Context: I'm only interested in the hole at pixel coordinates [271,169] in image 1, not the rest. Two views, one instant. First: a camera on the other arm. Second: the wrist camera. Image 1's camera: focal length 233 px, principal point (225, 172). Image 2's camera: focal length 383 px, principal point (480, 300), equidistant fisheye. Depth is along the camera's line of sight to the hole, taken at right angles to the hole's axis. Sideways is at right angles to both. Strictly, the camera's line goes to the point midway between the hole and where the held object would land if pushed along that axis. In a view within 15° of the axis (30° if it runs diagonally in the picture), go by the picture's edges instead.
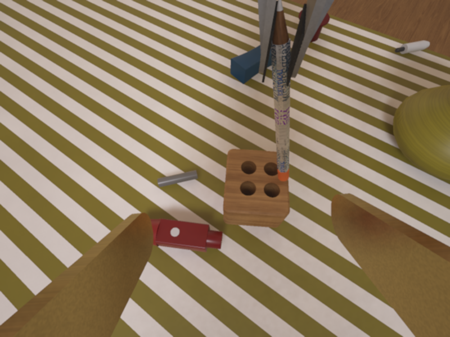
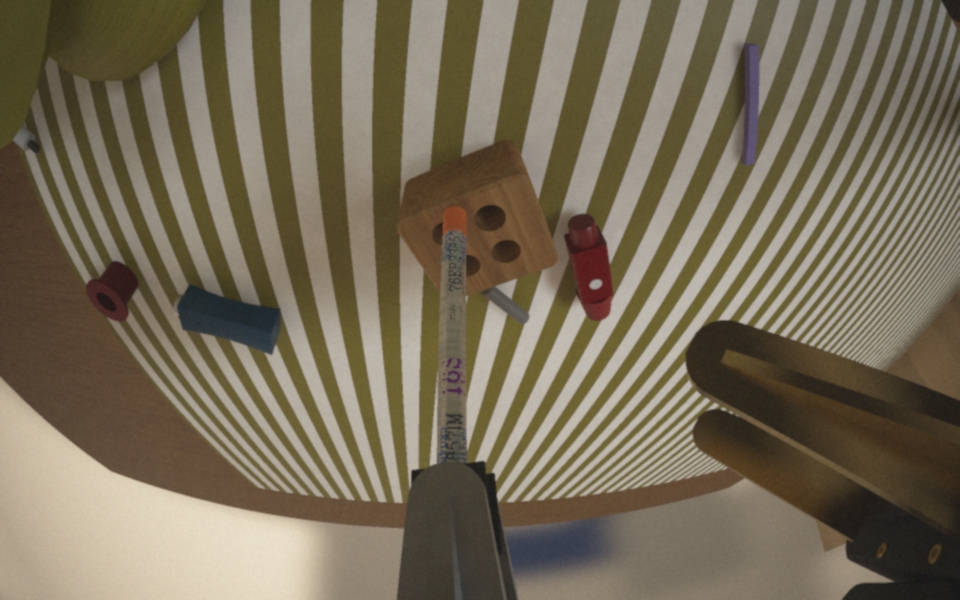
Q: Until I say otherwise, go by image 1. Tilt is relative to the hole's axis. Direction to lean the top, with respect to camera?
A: Toward the camera.
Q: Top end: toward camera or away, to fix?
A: toward
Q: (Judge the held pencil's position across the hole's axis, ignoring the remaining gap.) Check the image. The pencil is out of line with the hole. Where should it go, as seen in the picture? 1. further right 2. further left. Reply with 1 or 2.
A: 2
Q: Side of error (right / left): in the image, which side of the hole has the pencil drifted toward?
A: Right
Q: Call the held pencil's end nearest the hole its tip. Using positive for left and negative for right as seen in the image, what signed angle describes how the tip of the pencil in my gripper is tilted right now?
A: -15°
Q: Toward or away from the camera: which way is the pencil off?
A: Toward the camera
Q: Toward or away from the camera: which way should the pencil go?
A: Away from the camera
